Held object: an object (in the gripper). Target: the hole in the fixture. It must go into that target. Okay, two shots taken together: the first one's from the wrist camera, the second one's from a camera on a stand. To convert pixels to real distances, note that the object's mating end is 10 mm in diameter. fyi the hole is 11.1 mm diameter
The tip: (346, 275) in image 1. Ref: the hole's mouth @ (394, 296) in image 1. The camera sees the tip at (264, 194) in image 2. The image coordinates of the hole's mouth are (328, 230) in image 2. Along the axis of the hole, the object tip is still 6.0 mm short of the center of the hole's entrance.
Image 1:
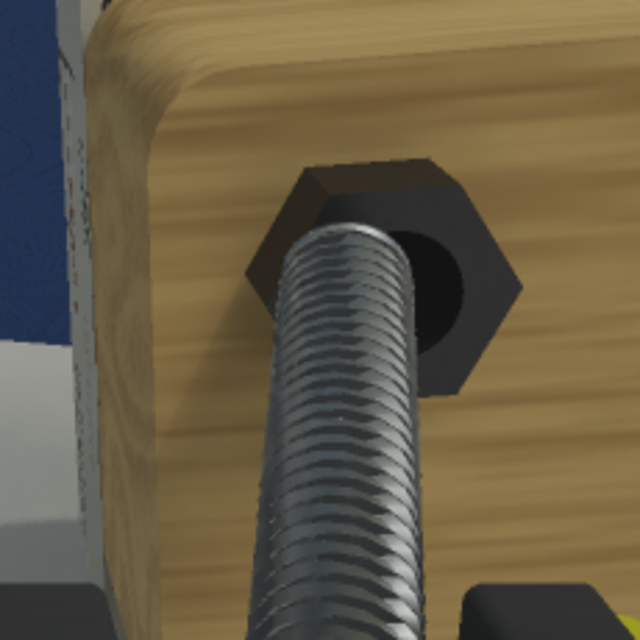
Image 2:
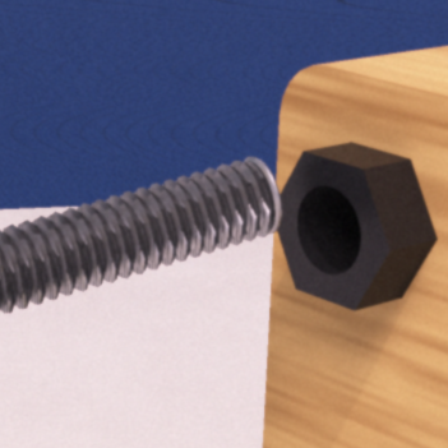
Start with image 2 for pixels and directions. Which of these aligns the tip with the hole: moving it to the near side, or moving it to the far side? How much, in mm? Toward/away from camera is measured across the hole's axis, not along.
Near side, 4 mm
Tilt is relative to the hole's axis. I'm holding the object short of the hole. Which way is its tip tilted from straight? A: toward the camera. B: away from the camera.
A
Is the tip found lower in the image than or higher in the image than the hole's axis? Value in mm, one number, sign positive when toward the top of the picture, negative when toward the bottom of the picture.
6
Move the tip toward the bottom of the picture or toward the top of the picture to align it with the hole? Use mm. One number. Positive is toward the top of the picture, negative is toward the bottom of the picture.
-6
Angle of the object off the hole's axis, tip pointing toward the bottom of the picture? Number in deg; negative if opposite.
-4
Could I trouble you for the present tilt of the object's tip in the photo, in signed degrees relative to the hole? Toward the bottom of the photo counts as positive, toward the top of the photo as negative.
-4°
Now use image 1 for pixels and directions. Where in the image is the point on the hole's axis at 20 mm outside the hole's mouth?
(475, 388)
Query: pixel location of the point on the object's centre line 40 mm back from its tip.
(336, 609)
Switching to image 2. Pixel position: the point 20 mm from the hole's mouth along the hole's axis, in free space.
(207, 258)
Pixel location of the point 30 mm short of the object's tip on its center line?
(37, 261)
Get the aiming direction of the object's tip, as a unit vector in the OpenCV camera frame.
[0.87, -0.21, 0.45]
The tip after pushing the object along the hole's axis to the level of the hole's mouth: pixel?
(299, 187)
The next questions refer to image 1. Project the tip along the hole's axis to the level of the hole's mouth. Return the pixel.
(326, 252)
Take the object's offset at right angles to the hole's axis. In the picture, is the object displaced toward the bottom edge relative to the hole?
No
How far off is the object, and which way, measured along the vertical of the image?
4 mm toward the top
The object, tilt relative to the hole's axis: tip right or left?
Right
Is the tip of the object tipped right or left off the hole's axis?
Right
